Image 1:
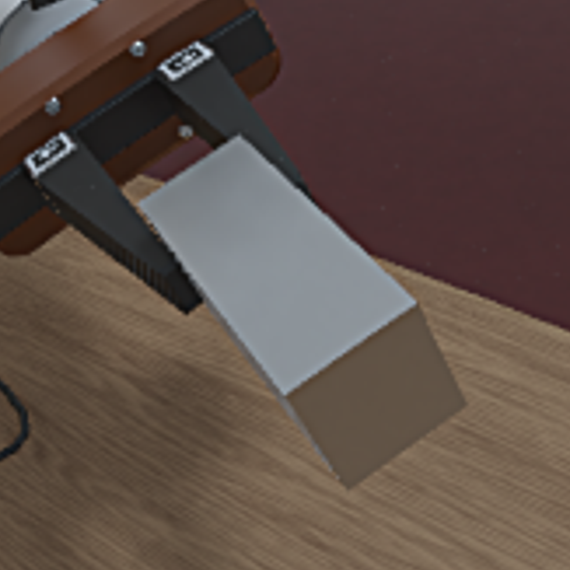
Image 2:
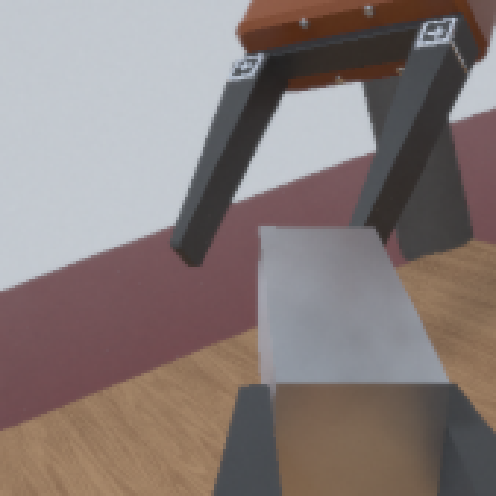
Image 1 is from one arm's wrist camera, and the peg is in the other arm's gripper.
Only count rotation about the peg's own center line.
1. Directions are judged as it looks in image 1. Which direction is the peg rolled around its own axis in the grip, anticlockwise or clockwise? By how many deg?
0.0°
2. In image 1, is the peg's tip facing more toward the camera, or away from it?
toward
